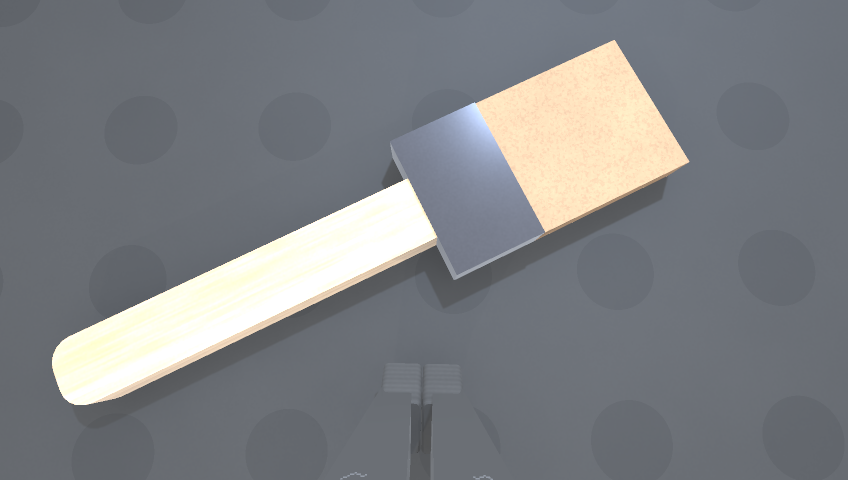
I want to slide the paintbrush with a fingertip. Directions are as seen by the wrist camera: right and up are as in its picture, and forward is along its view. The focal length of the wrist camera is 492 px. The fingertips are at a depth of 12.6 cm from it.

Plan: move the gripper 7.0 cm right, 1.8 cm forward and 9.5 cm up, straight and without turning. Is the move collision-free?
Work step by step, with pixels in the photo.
Path of the gripper's tip: (422, 388) to (662, 45)
Height above the table: 0.9 cm to 0.9 cm
After 2.8 cm, a finger hits the paintbrush at (456, 274).
Answer: No.

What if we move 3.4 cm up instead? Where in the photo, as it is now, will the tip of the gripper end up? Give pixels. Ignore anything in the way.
(422, 254)

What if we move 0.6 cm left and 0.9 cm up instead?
(398, 352)
